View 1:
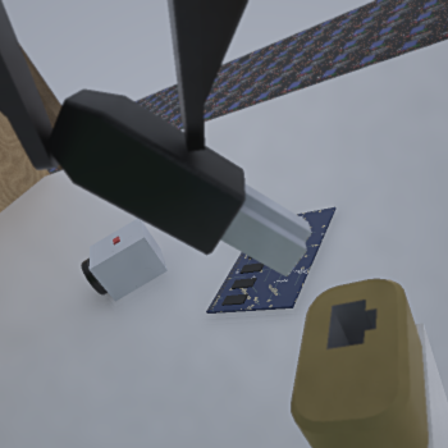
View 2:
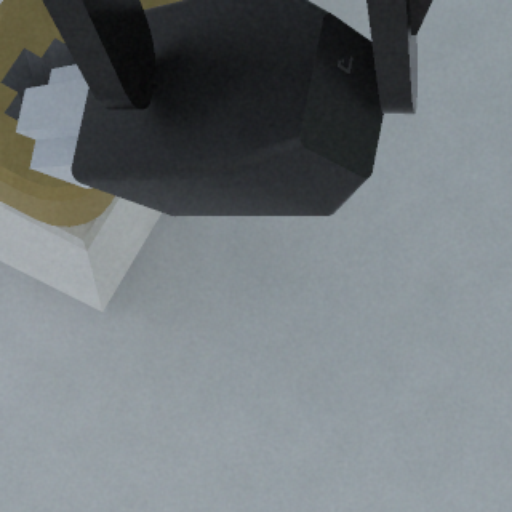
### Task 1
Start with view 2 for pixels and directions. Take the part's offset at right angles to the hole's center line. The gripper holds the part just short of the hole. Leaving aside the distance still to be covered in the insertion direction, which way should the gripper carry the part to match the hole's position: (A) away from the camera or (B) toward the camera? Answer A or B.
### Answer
A
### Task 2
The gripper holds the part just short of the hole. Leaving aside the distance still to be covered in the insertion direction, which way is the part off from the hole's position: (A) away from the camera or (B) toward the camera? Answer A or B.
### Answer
B
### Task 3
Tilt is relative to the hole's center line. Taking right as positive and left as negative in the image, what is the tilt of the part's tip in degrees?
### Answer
-28°
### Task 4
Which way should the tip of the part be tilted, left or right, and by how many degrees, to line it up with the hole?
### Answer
Right, 28 degrees
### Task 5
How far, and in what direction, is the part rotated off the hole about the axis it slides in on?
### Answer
18 degrees counterclockwise
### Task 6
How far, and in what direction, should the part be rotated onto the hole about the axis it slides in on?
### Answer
18 degrees clockwise
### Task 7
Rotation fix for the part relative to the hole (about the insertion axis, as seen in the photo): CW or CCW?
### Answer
CW
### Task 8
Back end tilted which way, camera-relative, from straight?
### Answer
Toward the camera.
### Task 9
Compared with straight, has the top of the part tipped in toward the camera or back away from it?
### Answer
It has tipped 17 degrees in toward the camera.
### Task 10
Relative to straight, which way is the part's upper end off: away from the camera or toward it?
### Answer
Its upper end is off toward the camera.
